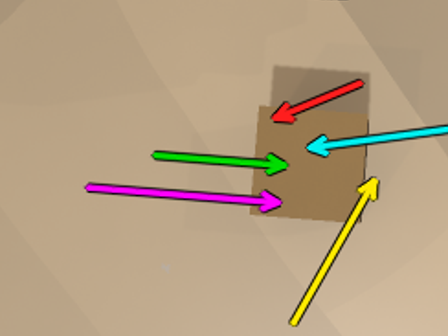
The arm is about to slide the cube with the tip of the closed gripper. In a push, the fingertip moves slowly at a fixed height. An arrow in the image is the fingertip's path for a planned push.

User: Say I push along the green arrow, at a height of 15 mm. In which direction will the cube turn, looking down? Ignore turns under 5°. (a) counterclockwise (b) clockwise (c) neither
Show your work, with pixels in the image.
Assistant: The push goes from (155, 155) to (283, 165).
In the image, it goes mostly right.
The center of mass is at (314, 168).
The push's line passes through the center of mass.
Pushing right, through the center of mass, slides it with almost no turn.
Answer: c
